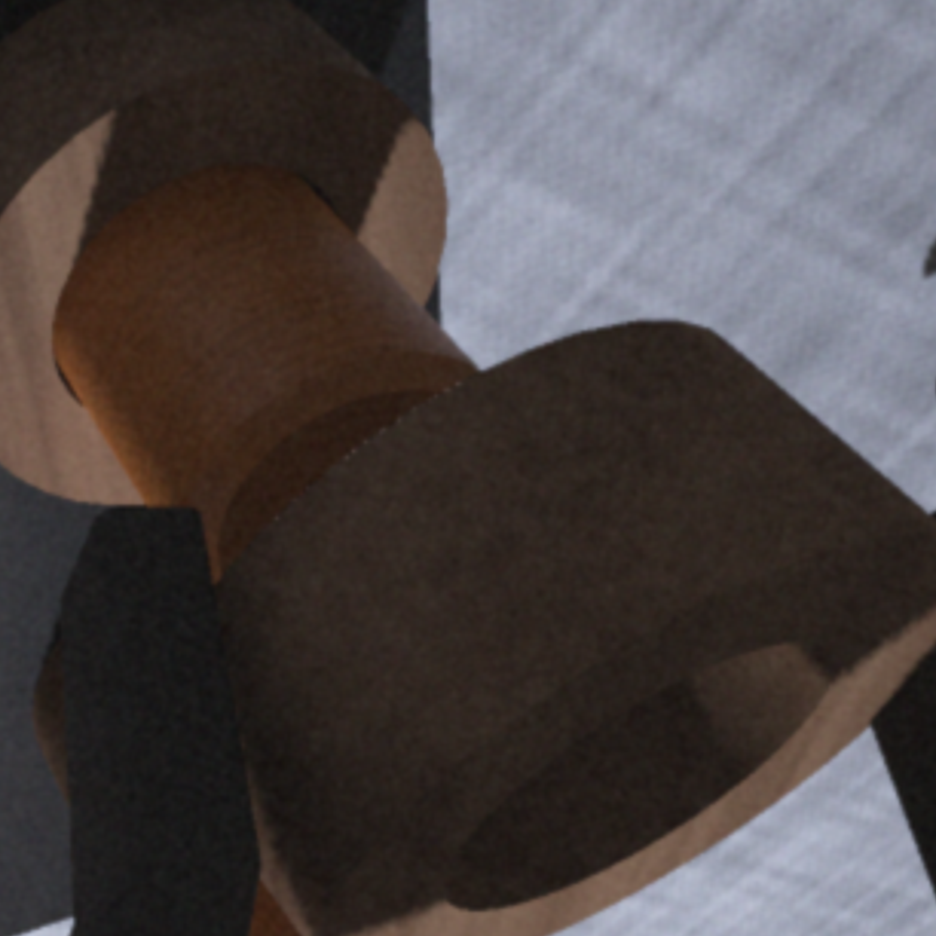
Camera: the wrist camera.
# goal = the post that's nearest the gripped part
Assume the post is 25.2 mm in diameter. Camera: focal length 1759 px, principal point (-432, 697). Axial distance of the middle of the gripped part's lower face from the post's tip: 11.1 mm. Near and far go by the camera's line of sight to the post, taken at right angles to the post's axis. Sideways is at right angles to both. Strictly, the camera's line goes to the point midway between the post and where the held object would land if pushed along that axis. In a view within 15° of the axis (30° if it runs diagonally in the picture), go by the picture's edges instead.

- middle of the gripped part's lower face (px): (441, 573)
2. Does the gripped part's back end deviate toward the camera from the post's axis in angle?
no
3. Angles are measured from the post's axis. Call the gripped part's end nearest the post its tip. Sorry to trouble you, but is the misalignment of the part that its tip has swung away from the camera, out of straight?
No
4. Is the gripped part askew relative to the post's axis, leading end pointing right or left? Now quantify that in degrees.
left, 3°
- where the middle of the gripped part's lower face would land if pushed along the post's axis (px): (367, 479)
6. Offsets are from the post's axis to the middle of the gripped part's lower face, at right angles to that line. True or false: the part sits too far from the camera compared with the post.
False
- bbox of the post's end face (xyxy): [217, 390, 496, 616]
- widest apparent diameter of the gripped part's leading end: 688 px
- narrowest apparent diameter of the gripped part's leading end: 271 px
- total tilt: 15°
